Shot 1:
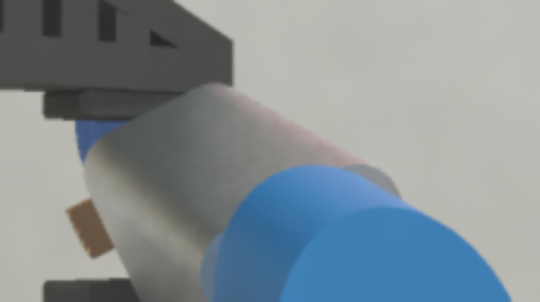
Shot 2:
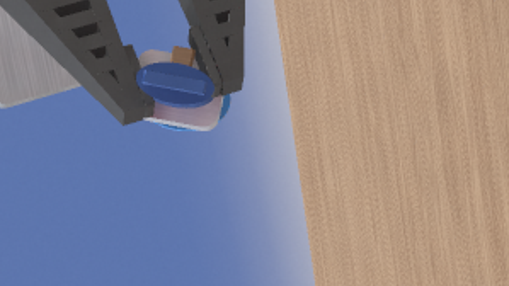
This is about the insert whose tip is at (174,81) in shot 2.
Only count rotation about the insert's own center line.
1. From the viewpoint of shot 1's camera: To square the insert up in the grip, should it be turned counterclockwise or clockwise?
clockwise
